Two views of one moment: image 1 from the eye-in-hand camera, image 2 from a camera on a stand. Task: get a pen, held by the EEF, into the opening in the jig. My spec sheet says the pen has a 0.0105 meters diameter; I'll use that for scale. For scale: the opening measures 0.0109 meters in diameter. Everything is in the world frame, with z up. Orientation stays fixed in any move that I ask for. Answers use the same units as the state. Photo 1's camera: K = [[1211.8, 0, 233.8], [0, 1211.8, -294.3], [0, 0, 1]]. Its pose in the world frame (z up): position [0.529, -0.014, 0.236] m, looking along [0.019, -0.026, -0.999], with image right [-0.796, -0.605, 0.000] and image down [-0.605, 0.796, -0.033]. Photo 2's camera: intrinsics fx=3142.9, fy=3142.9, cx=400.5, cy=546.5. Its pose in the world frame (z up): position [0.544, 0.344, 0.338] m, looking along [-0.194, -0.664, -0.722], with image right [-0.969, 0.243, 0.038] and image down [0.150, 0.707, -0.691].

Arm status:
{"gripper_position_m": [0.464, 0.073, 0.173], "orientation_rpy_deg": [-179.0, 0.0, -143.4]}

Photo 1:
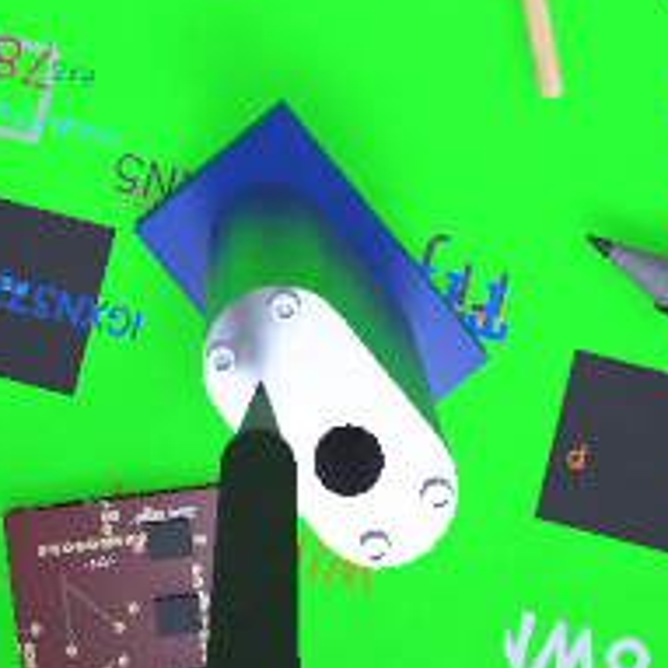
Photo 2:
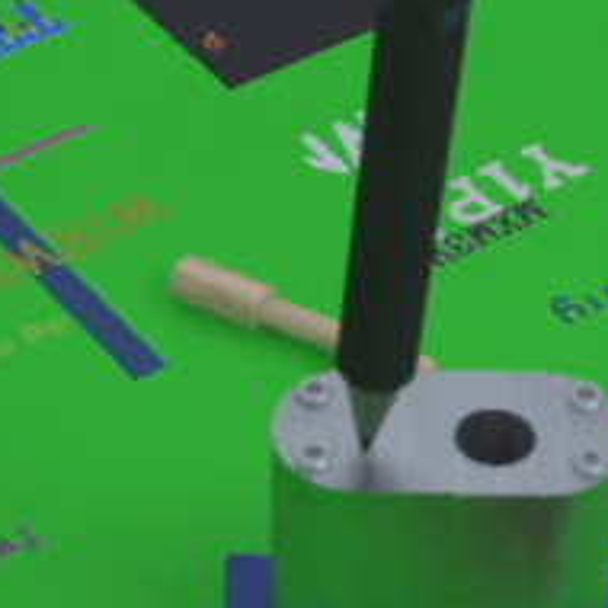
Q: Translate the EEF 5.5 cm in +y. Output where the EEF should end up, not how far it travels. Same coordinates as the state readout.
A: [0.464, 0.128, 0.173]
